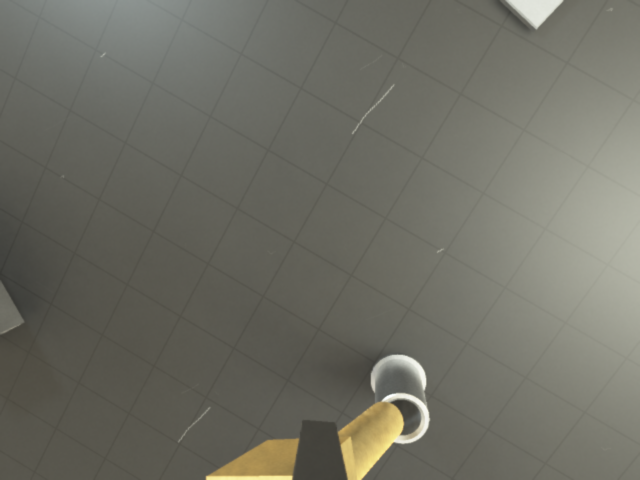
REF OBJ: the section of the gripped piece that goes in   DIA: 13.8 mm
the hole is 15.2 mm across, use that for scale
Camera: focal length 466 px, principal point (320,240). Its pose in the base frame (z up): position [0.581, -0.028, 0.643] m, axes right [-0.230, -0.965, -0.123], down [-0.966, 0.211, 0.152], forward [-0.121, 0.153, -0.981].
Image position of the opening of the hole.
(401,419)

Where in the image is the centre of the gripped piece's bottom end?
(385,420)

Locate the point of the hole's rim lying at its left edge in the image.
(382,419)

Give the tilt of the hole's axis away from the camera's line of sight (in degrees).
30°

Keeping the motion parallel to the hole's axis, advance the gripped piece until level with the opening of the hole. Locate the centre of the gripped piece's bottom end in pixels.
(384,408)

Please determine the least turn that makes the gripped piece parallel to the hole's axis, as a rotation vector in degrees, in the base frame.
[14, -17, 0]

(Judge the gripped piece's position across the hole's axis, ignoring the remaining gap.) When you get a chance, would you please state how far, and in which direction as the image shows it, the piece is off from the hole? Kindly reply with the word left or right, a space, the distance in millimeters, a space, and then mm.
left 6.3 mm

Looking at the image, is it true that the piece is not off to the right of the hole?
Yes

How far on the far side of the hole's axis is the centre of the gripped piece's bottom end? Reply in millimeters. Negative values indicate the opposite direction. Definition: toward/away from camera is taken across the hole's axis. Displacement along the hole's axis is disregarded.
-4.6

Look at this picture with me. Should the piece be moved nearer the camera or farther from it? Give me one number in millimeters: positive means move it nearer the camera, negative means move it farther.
-4.6 mm

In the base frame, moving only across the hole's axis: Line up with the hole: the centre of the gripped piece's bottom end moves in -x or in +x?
-x

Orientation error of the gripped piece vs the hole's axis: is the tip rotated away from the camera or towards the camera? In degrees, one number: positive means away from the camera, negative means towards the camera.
+15

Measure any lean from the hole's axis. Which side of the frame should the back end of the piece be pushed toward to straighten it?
Right

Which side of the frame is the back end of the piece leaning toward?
Left
